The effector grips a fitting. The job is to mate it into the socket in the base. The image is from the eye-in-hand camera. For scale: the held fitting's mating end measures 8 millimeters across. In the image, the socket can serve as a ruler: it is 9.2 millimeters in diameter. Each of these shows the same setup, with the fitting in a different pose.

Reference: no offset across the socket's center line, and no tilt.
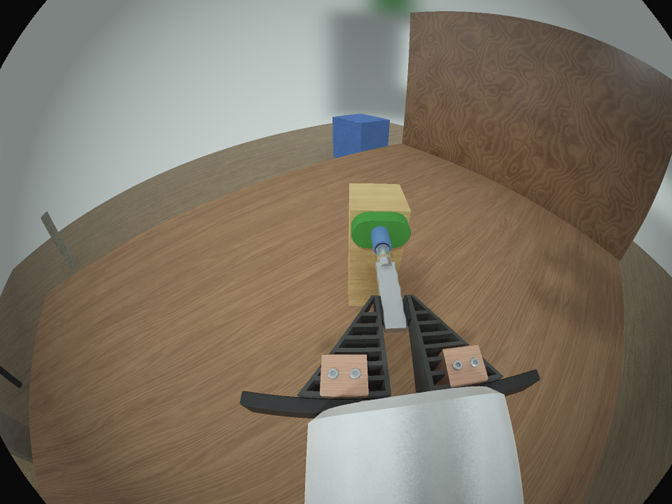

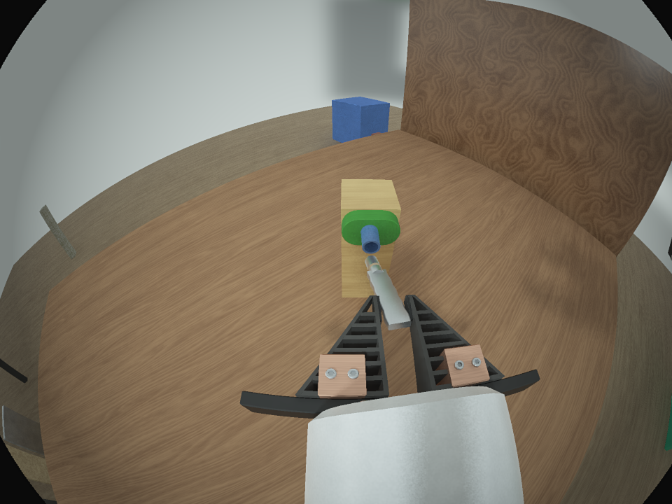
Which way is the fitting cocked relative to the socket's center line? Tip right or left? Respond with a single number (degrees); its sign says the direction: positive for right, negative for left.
-10

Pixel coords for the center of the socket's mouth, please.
[371, 247]

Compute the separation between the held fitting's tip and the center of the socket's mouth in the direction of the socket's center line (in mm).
6

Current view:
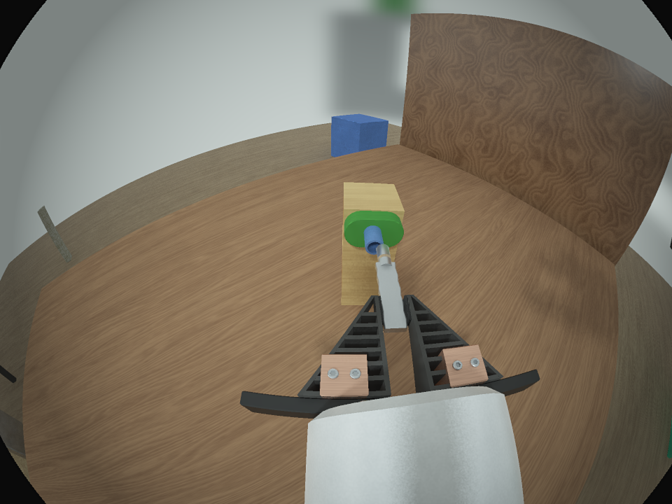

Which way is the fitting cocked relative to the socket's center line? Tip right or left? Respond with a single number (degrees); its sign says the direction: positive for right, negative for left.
0

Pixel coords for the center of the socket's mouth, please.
[374, 247]

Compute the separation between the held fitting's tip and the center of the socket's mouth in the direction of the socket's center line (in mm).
1

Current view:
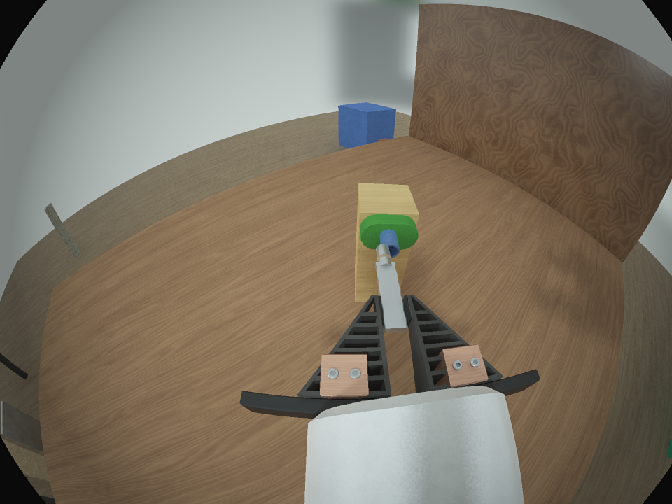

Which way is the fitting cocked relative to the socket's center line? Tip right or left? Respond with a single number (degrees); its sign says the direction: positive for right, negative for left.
-2

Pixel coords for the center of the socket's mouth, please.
[390, 251]

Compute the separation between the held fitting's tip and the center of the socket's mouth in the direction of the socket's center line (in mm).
1
